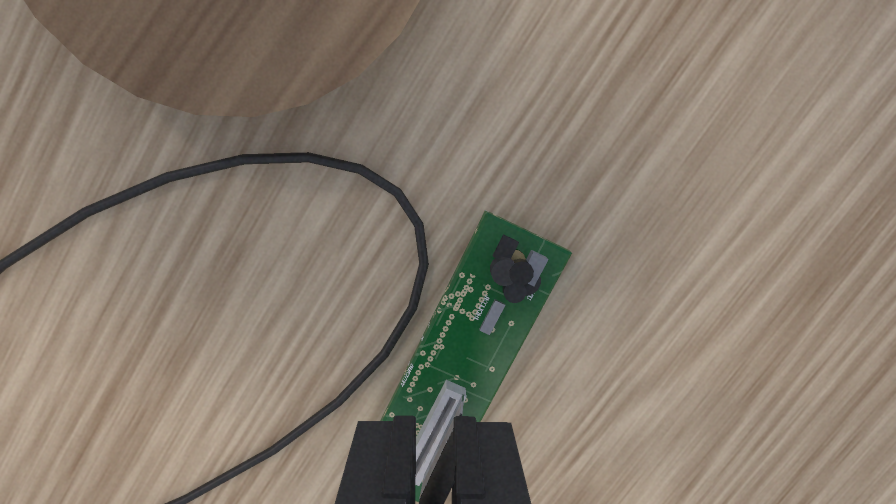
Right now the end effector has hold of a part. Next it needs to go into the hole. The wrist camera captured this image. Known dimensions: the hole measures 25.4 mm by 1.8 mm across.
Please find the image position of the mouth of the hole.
(432, 438)

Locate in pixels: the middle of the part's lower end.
(443, 435)

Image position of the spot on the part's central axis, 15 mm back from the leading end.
(438, 470)

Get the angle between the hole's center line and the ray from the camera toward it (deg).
32

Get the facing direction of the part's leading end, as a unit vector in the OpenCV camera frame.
[0.07, -0.17, 0.98]

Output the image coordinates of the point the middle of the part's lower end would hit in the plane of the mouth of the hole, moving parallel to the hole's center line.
(443, 417)

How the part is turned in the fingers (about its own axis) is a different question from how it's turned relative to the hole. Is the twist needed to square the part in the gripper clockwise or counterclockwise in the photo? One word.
counterclockwise

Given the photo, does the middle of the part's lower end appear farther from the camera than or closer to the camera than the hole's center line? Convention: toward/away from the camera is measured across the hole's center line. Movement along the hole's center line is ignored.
closer

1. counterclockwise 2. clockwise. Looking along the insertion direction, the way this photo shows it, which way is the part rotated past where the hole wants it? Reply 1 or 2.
1

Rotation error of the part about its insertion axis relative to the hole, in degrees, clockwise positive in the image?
-2

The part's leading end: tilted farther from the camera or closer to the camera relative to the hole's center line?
farther

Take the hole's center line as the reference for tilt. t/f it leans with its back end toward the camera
true

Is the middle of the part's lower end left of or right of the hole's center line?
right

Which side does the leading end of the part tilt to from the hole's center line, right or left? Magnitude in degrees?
5° right
